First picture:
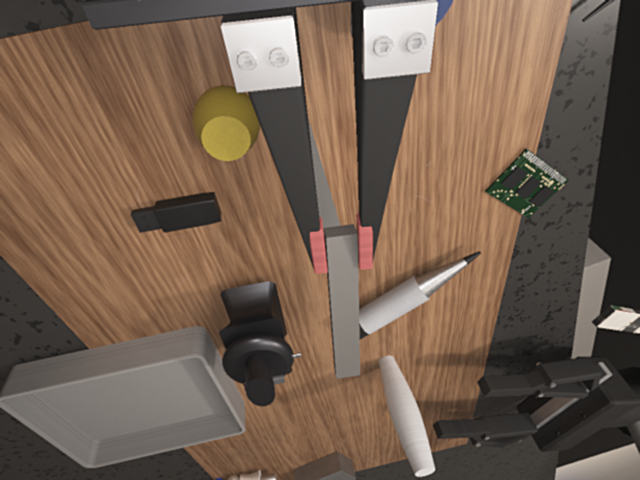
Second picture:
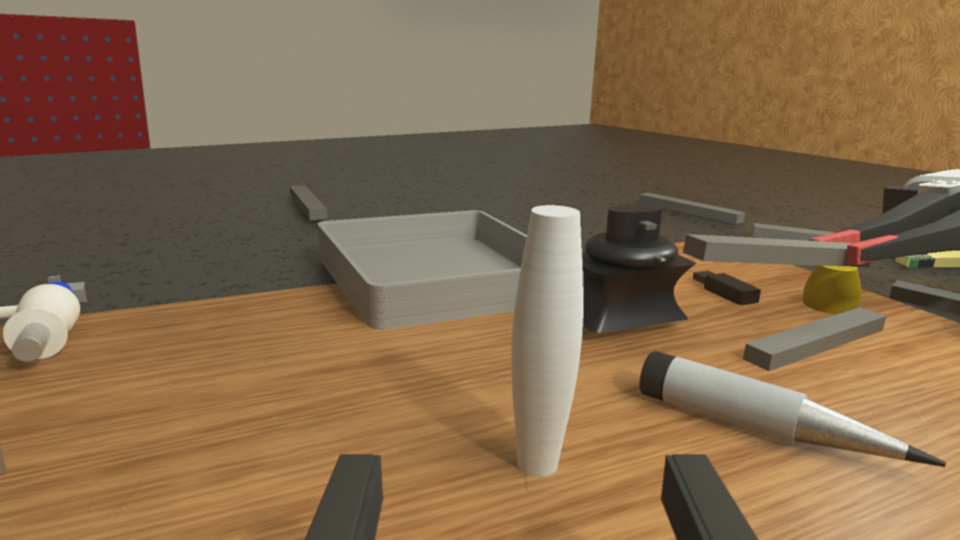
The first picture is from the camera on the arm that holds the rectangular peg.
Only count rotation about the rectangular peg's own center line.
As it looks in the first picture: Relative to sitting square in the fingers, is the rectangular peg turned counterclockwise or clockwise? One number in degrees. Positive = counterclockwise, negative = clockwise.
6

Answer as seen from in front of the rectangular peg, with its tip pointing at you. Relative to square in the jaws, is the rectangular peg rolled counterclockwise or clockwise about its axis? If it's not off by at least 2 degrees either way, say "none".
clockwise
